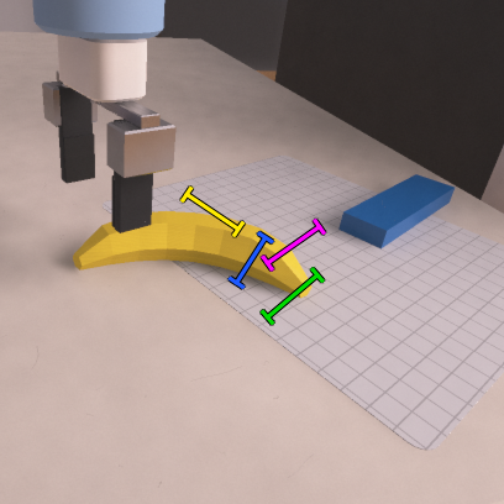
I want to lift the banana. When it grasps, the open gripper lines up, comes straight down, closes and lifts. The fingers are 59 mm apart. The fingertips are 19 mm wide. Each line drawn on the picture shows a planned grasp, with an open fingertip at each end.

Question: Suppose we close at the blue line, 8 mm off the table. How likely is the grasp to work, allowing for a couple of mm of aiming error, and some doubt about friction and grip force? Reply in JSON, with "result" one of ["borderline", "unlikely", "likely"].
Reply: {"result": "likely"}
